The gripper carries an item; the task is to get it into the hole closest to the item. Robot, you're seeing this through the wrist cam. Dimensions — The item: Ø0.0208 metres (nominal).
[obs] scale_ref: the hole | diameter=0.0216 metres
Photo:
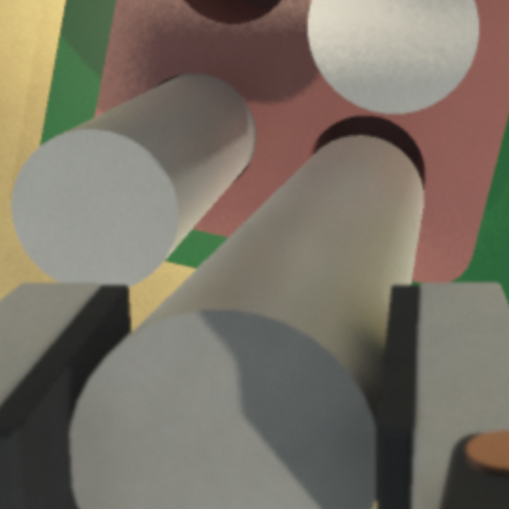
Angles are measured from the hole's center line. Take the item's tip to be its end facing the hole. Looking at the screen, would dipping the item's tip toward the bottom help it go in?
No
